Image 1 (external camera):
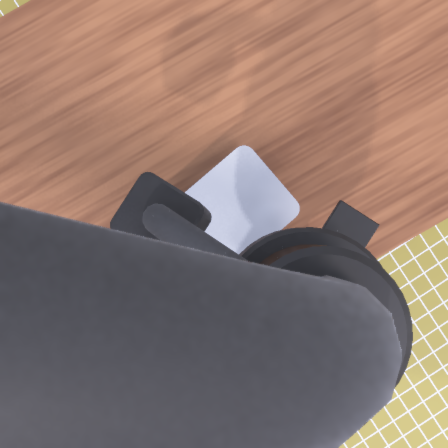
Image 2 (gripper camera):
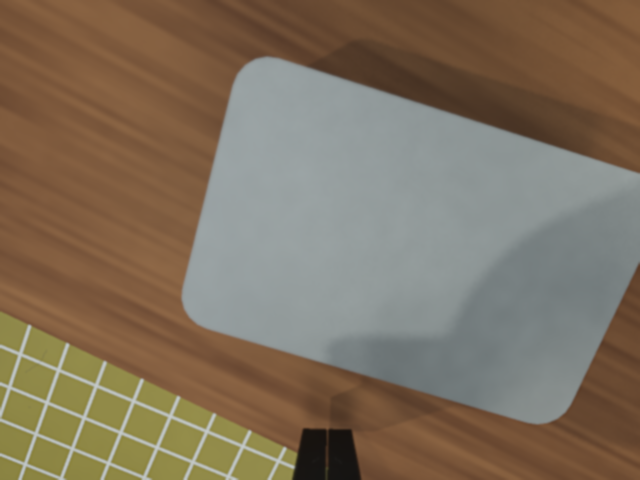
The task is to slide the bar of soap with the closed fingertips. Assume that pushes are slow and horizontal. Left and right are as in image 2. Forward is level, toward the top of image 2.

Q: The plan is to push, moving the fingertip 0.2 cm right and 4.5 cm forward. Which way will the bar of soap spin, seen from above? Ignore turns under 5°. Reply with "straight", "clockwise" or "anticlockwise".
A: clockwise

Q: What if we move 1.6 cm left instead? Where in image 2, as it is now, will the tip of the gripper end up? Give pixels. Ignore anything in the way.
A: [266, 445]
